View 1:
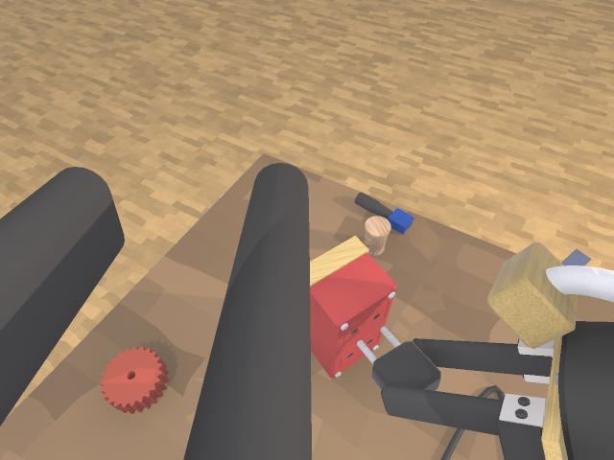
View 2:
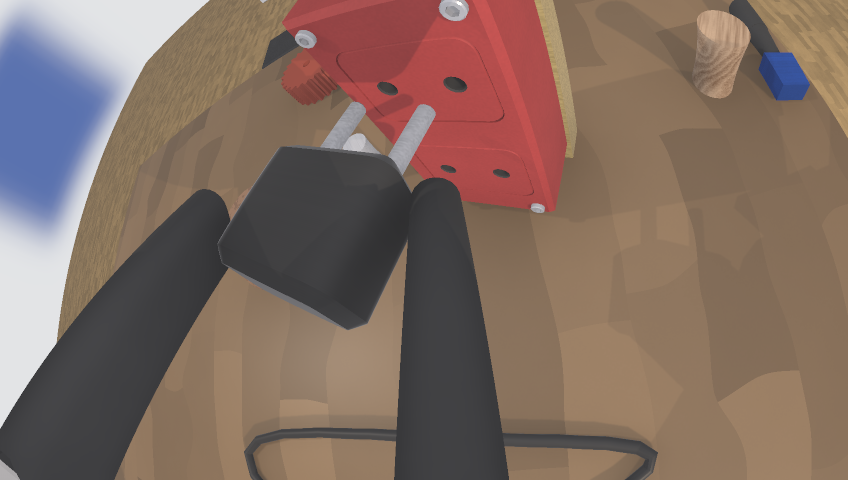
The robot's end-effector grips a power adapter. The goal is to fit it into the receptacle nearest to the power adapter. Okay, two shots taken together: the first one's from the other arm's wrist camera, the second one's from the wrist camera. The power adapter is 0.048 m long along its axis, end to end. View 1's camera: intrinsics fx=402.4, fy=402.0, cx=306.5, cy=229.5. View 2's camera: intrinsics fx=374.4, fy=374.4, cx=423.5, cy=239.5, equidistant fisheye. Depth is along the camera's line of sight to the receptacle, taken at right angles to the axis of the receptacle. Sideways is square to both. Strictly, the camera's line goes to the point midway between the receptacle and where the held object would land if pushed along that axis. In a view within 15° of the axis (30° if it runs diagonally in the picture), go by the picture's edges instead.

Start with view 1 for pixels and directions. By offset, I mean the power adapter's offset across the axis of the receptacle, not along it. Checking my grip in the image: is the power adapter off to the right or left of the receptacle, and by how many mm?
Left, 2.0 mm
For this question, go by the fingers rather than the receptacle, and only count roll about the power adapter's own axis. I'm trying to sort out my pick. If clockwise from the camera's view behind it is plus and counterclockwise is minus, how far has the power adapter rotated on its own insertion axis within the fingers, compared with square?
-18°
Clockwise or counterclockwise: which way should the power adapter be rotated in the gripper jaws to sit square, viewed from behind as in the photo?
Clockwise
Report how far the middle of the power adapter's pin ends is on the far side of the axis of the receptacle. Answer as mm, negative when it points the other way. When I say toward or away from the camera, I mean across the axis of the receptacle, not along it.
-3.7
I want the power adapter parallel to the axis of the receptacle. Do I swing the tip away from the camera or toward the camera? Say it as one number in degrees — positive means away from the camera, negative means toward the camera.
-10
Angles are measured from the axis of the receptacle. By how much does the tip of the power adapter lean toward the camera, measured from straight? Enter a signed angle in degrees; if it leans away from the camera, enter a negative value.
-10°
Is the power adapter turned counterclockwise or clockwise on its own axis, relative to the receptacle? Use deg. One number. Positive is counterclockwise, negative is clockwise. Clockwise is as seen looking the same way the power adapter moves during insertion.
-4
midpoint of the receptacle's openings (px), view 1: (365, 324)
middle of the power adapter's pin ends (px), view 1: (370, 335)
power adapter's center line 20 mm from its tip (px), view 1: (390, 358)
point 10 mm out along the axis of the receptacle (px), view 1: (375, 335)
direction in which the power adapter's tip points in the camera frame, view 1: [-0.52, -0.55, 0.66]
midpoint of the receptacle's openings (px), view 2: (419, 86)
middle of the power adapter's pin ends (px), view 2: (391, 107)
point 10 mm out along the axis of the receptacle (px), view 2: (406, 119)
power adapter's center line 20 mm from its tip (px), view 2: (348, 174)
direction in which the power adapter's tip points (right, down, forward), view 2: [0.40, -0.85, 0.35]
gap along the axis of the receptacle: 8.7 mm
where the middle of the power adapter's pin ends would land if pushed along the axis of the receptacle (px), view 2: (403, 80)
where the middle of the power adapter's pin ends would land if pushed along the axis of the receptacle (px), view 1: (362, 324)
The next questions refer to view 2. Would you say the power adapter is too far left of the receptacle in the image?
Yes
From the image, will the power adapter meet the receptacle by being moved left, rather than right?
No
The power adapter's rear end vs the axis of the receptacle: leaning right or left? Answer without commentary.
left
